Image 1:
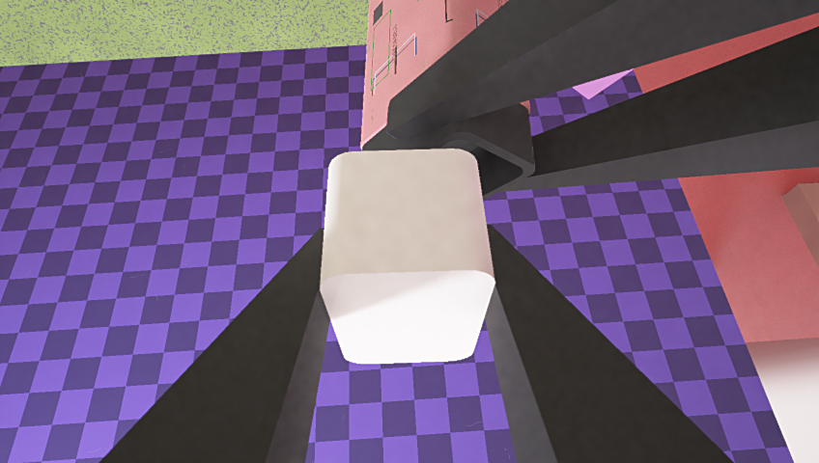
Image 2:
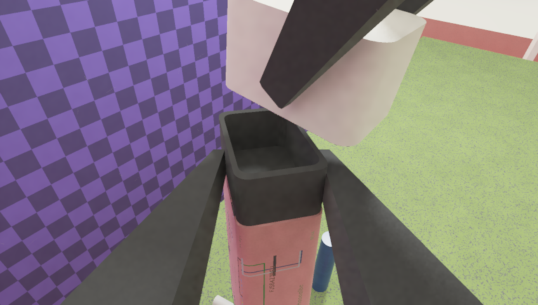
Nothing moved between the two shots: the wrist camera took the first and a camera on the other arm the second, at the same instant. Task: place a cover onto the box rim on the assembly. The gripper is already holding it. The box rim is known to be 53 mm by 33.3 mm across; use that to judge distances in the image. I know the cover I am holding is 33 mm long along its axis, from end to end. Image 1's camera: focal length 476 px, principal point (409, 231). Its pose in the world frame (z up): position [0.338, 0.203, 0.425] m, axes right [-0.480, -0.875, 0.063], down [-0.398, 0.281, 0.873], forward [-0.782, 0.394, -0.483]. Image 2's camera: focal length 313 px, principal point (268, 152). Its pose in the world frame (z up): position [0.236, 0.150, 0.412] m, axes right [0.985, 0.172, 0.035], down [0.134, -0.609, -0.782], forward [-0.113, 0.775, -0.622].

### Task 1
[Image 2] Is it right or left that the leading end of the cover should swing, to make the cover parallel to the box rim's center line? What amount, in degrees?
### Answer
6° right

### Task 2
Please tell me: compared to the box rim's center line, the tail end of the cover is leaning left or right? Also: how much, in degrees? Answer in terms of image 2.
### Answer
6° right

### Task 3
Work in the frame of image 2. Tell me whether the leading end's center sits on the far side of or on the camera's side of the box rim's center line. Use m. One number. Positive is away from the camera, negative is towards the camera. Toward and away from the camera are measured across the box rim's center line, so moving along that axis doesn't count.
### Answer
0.0041

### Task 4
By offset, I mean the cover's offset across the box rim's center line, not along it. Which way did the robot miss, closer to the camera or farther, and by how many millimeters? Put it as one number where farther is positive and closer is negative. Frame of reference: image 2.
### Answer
+4.1 mm

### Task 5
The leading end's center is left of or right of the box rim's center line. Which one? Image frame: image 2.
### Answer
right

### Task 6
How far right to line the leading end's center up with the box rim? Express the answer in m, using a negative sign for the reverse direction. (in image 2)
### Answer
-0.0145

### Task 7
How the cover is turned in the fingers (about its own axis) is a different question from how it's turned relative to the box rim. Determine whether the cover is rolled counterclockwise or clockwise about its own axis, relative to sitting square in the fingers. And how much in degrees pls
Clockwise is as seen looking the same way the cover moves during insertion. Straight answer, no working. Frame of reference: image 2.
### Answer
0°

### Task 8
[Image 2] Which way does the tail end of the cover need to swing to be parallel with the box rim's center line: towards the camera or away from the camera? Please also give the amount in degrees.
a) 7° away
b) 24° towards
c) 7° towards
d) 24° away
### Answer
a

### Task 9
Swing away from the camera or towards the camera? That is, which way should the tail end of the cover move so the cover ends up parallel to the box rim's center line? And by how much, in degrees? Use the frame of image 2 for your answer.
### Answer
7° away

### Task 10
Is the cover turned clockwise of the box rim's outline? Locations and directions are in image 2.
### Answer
No.

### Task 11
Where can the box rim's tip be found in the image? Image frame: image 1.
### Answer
(441, 186)

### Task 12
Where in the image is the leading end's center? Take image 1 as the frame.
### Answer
(404, 217)

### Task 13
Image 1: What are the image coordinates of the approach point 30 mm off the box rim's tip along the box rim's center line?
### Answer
(443, 275)

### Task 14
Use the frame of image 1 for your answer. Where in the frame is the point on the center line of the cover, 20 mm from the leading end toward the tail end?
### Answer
(406, 279)

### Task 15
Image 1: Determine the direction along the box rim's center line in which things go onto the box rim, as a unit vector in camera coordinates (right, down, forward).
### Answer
[0.01, -0.91, 0.41]

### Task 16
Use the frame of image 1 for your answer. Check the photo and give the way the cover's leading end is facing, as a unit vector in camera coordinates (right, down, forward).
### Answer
[-0.03, -0.84, 0.55]

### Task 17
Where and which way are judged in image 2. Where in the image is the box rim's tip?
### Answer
(266, 136)

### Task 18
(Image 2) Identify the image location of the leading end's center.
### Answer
(305, 96)

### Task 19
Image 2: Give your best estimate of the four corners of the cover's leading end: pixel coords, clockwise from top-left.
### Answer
(218, 83), (276, 58), (393, 109), (349, 153)

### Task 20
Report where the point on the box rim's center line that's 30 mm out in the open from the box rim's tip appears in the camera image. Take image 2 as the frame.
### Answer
(267, 60)

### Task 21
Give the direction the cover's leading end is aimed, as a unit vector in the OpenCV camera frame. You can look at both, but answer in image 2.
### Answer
[-0.11, 0.76, 0.64]

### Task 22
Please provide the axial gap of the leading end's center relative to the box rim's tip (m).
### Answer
0.0157

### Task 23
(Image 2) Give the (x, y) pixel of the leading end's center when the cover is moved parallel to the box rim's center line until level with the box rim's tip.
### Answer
(302, 132)

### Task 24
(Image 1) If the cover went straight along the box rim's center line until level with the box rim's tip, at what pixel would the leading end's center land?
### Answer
(405, 170)
